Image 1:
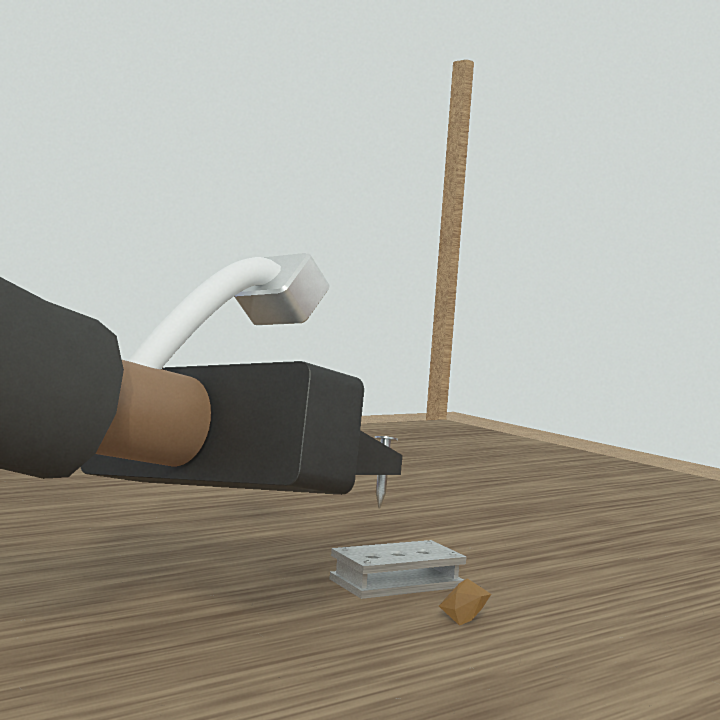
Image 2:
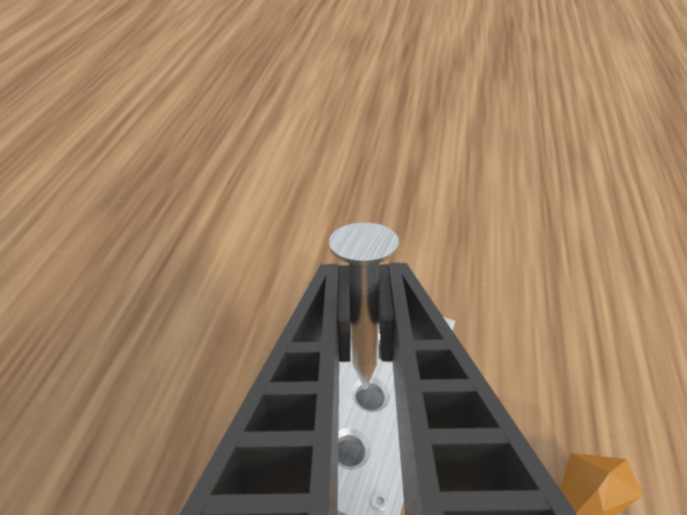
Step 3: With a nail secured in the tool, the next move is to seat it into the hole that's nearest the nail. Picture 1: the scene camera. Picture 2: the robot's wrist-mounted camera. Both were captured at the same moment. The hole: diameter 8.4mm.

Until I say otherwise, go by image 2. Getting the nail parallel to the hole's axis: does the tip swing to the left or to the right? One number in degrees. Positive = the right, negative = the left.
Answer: -11

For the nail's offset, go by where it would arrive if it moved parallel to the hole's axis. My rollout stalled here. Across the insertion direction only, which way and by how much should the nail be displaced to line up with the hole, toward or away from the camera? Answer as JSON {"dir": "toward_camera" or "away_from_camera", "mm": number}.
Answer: {"dir": "toward_camera", "mm": 2.8}

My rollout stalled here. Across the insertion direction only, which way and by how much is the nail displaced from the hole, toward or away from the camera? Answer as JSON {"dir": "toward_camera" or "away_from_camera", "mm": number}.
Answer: {"dir": "away_from_camera", "mm": 2.8}

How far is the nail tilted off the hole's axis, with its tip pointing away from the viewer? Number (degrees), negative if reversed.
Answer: -10
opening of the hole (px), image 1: (372, 555)
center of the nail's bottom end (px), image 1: (379, 508)
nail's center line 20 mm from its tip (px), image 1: (382, 472)
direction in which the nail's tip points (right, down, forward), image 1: [-0.10, 0.98, -0.18]
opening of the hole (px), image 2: (349, 448)
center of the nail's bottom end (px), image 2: (365, 387)
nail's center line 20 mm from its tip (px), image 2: (364, 321)
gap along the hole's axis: 26.5 mm
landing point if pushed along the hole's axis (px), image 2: (350, 437)
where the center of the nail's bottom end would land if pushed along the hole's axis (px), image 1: (375, 554)
